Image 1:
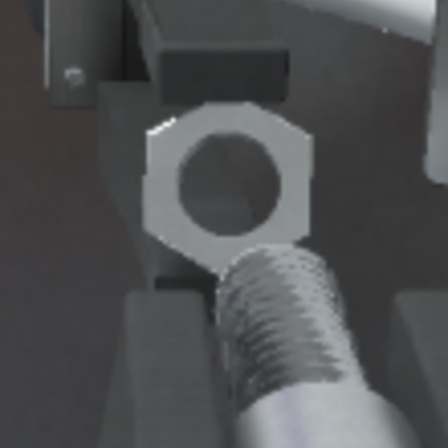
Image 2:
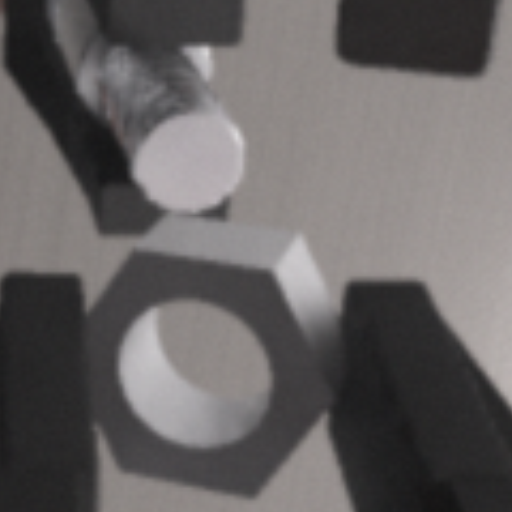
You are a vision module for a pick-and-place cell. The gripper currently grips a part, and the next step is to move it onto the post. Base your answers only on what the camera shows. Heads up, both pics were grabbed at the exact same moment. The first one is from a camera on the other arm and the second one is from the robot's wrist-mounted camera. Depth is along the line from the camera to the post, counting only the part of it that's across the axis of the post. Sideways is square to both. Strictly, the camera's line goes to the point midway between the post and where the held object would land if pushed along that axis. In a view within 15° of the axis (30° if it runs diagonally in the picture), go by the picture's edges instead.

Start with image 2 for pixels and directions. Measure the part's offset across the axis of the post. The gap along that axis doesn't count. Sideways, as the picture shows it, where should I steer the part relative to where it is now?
Further right

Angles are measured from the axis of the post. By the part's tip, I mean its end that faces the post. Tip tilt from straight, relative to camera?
19° away from the camera.

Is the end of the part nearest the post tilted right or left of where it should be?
right
